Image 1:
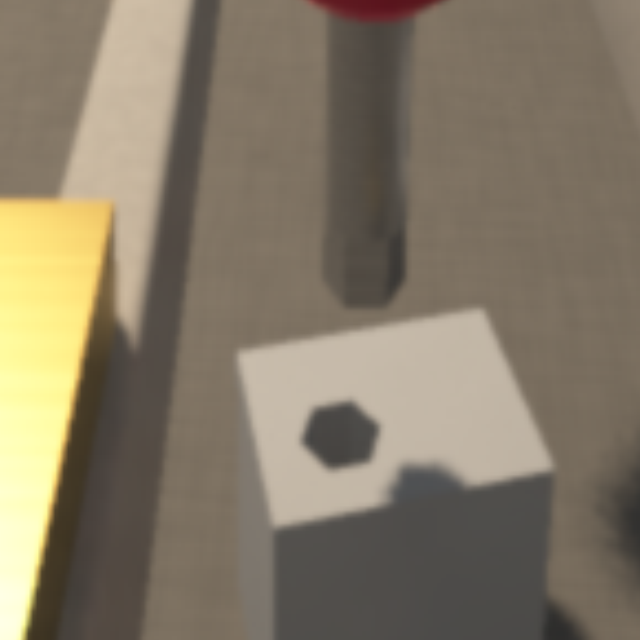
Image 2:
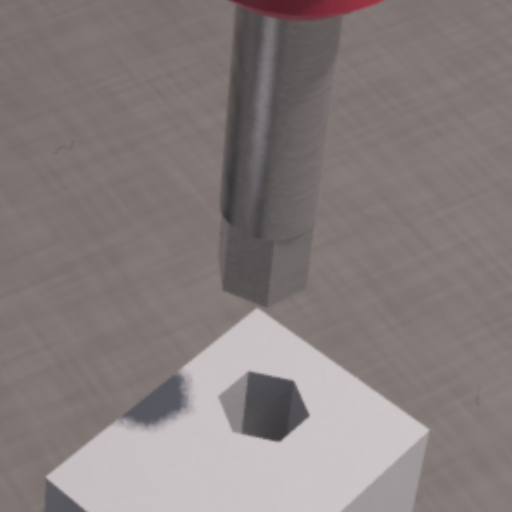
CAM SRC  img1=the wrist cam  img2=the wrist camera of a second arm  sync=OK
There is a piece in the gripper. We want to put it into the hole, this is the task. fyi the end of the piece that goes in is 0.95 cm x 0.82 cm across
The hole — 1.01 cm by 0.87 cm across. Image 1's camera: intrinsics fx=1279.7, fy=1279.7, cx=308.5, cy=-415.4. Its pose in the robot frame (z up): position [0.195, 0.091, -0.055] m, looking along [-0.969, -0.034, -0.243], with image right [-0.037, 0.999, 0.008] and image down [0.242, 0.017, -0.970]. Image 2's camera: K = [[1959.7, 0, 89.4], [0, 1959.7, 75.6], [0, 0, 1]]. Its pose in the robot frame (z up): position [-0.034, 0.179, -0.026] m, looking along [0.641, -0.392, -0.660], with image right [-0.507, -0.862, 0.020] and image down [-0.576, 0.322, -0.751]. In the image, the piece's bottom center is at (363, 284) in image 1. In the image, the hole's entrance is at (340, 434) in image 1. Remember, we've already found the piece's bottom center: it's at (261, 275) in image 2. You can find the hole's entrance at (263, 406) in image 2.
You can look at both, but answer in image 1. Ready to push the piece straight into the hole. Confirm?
Not yet. Roll the piece 13 degrees counterclockwise, as seen from its upper end. Move the piece 2 mm left. Then guide it straight in.
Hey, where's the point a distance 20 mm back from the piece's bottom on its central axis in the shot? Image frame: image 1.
(367, 135)
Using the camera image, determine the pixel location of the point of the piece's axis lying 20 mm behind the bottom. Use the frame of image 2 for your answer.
(276, 128)
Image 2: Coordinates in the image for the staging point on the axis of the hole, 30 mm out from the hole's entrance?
(287, 208)
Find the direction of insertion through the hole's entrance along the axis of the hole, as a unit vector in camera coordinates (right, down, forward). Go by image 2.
[-0.02, 0.75, 0.66]
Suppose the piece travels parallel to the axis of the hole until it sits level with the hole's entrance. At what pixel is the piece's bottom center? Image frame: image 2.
(245, 414)
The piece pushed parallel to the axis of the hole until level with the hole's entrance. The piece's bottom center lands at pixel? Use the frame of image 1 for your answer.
(360, 435)
